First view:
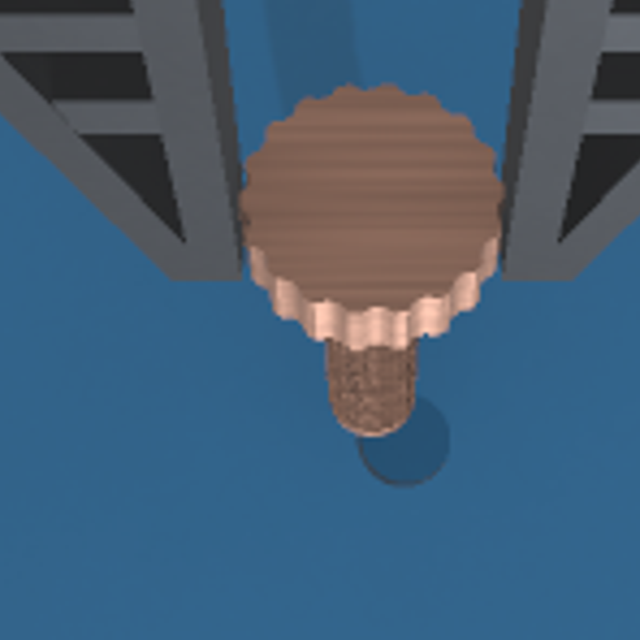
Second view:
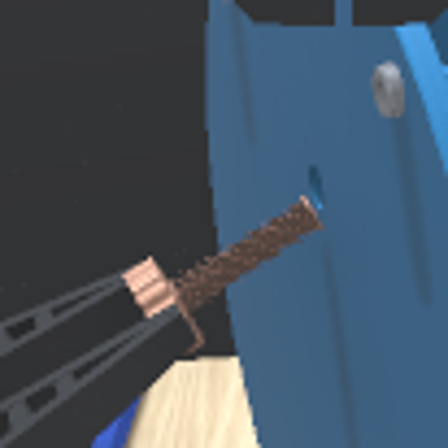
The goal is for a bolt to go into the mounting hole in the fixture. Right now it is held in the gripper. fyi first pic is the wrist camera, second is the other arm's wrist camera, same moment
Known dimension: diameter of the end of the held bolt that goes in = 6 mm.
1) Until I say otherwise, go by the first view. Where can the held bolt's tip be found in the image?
(372, 397)
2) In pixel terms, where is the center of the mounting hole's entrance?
(403, 440)
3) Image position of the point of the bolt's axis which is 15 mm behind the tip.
(372, 298)
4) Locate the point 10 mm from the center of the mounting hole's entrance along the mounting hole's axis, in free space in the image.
(395, 449)
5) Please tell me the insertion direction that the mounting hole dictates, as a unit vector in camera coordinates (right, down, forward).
[0.07, -0.01, 1.00]
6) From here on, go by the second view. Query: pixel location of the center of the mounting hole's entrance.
(316, 186)
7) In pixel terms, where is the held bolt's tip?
(313, 211)
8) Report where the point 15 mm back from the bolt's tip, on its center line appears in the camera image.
(225, 269)
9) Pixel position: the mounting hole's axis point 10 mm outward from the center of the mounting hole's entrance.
(249, 198)
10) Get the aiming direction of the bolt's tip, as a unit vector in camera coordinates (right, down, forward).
[0.84, -0.54, 0.07]
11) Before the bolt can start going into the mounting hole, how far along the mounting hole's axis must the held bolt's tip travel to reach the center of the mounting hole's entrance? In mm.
1 mm
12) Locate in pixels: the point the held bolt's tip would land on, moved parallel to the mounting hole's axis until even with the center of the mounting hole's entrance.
(322, 210)
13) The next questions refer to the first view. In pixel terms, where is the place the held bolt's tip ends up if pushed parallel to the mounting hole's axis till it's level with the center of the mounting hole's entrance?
(373, 397)
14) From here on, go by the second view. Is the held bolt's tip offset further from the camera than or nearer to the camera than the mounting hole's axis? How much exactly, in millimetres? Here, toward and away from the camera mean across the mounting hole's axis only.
Nearer, 1 mm
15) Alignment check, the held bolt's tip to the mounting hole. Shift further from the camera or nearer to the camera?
Further
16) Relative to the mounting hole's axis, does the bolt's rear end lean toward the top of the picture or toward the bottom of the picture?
Down
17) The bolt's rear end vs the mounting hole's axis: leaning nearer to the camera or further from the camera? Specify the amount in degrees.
Further, 13 degrees
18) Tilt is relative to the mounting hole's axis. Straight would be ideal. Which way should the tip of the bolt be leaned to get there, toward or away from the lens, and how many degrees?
Away from the lens, 13°
